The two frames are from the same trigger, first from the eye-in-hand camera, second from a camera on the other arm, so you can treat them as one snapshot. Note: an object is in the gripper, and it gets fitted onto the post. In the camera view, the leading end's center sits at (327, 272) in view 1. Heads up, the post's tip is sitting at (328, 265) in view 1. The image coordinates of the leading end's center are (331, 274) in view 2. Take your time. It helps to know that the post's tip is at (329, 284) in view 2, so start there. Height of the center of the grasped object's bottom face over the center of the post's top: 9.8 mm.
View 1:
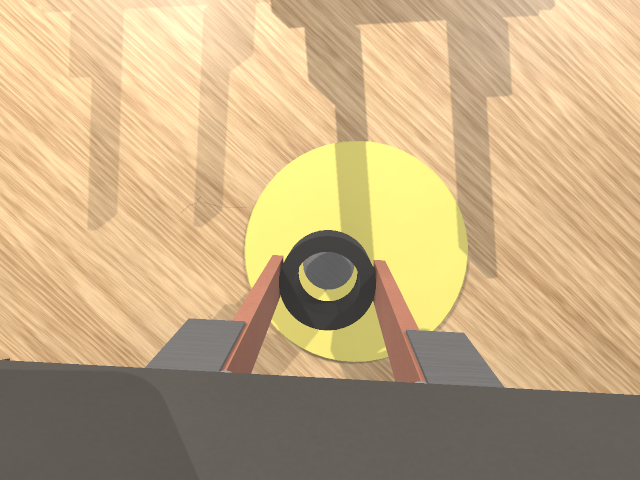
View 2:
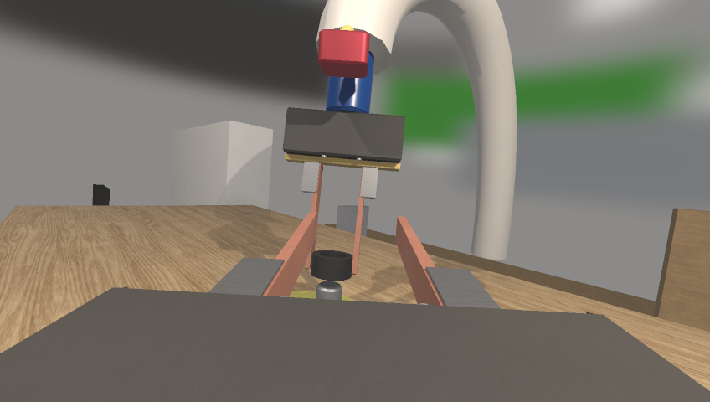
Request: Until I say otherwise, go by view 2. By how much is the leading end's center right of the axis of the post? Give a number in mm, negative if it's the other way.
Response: 0.4
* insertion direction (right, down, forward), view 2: [-0.09, 0.99, 0.08]
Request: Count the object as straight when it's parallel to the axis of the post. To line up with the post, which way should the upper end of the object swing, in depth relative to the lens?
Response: Toward the lens
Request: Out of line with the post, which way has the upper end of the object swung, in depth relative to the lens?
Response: Away from the lens
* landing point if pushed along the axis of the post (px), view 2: (330, 284)
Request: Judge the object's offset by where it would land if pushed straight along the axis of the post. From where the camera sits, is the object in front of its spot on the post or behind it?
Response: behind
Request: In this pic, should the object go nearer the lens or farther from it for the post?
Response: Nearer
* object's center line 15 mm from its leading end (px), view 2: (332, 259)
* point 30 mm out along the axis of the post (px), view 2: (332, 255)
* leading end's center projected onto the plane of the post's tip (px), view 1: (328, 269)
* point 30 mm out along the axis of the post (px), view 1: (328, 276)
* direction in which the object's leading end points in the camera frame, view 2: [-0.10, 1.00, 0.02]
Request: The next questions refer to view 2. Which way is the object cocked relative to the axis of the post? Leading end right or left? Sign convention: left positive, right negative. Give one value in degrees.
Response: 0
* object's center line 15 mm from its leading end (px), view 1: (327, 281)
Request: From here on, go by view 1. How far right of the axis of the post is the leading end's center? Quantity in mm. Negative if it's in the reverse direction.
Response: -0.2
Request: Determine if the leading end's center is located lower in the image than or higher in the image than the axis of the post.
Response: lower
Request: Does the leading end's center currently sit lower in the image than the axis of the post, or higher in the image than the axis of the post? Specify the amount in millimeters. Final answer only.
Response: lower, 2.1 mm
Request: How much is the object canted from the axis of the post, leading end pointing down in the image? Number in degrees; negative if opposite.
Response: -4
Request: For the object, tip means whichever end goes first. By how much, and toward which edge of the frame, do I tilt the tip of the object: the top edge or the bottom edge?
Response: 4° toward the bottom edge
